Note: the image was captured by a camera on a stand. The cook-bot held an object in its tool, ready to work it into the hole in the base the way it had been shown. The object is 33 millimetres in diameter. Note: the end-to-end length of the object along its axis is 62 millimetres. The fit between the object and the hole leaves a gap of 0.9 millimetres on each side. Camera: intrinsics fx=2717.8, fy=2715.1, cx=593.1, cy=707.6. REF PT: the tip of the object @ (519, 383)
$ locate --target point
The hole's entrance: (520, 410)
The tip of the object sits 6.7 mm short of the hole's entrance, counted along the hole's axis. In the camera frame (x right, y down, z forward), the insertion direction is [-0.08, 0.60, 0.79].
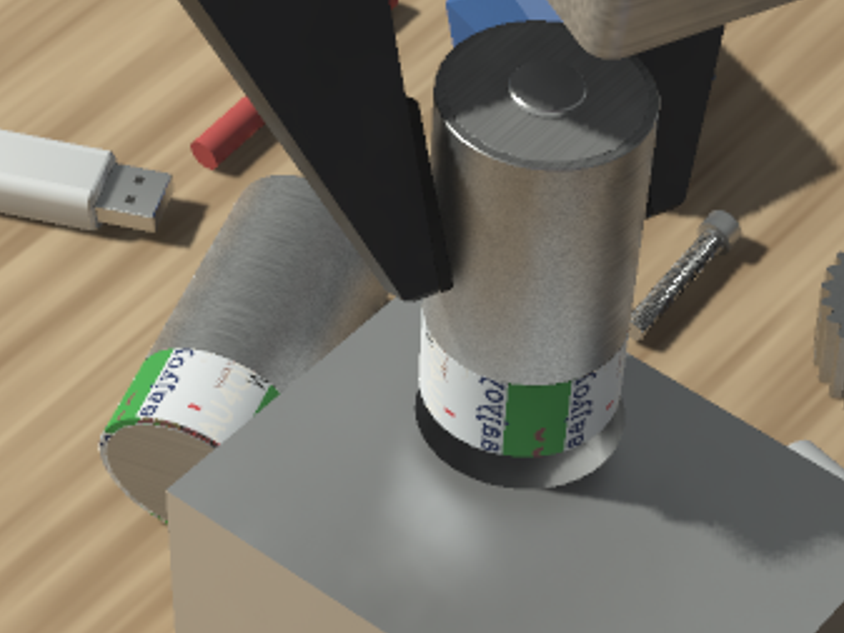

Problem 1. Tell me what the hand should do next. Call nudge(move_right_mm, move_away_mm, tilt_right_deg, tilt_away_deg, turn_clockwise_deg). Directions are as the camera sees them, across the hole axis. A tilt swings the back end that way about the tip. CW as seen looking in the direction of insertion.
nudge(0.4, 0.3, 0, 0, 0)
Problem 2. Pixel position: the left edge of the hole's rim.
(415, 400)
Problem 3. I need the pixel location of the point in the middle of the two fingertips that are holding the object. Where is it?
(538, 250)
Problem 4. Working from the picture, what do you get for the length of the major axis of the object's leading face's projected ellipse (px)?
202 px
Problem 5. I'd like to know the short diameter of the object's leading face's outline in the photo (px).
146 px
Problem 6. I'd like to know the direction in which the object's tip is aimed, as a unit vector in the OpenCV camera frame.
[-0.09, 0.60, 0.80]
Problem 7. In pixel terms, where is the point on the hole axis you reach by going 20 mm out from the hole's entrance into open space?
(527, 323)
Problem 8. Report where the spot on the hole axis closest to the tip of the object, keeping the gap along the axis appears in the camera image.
(522, 382)
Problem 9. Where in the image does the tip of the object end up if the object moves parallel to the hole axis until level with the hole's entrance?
(517, 411)
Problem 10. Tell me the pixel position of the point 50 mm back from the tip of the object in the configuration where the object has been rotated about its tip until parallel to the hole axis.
(540, 148)
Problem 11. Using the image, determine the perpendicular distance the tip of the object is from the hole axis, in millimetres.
1 mm
